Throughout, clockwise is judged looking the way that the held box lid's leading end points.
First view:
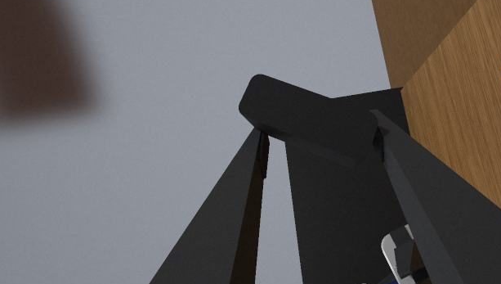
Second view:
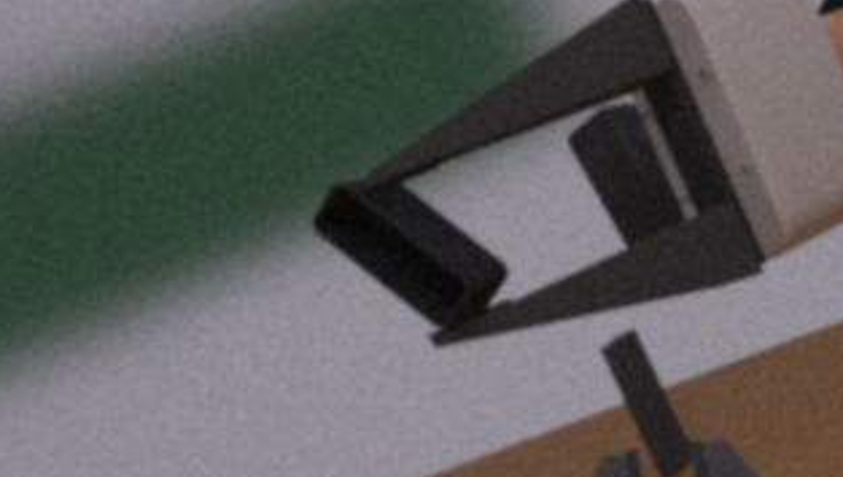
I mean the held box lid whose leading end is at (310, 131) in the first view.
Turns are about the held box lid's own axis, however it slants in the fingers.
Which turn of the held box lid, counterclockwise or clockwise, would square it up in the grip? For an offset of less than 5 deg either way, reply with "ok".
counterclockwise
